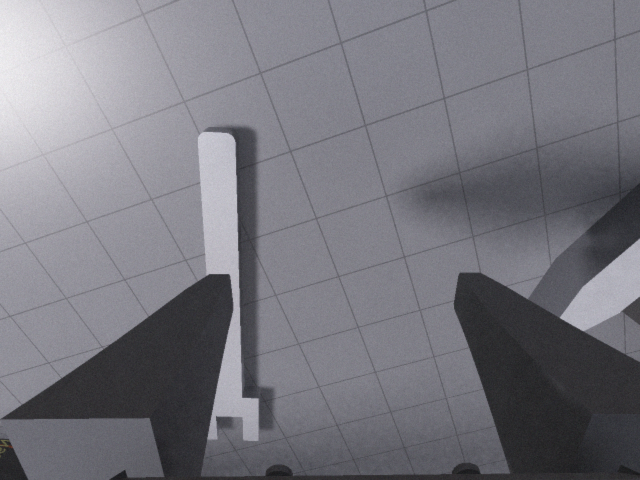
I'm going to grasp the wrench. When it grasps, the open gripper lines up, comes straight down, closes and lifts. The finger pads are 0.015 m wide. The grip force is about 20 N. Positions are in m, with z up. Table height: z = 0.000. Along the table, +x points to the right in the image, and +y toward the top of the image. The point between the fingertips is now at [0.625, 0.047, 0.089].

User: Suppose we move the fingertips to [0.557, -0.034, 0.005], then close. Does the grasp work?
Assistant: Yes
